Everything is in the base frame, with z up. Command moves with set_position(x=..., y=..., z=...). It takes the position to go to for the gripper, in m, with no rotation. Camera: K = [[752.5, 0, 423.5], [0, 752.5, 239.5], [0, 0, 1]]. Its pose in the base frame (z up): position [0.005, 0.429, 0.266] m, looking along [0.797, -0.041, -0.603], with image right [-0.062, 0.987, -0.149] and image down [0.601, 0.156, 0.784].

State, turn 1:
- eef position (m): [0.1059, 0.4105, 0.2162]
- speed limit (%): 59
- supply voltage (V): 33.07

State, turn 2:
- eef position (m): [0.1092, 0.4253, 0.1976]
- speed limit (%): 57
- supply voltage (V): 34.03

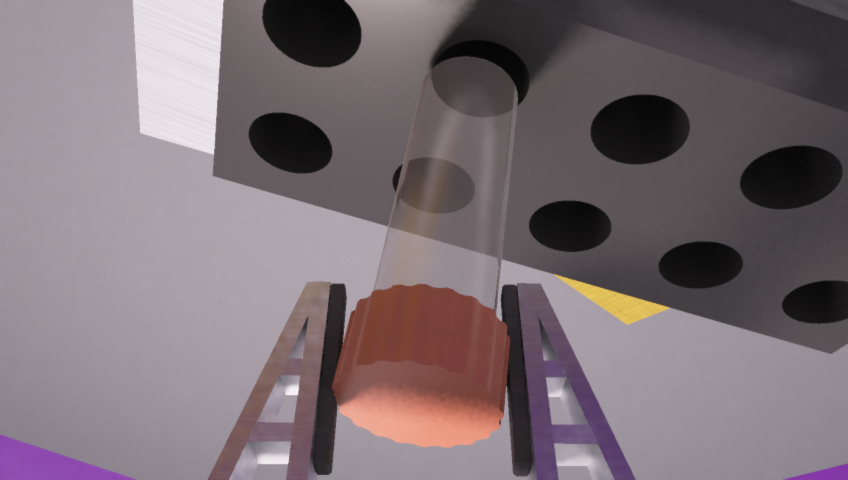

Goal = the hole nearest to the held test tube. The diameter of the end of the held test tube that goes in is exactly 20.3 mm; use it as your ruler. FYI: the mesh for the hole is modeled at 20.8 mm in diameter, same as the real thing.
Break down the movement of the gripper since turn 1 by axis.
[0.0033, 0.0148, -0.0186]

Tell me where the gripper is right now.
[0.1092, 0.4253, 0.1976]

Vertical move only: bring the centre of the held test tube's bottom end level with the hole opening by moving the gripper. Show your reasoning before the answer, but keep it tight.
Now at [0.1092, 0.4253, 0.1976]
Move by [0.0000, 0.0000, -0.0044]
x: 0.1092 + 0.0000 = 0.1092
y: 0.4253 + 0.0000 = 0.4253
z: 0.1976 - 0.0044 = 0.1932
Final answer: set_position(x=0.1092, y=0.4253, z=0.1932)
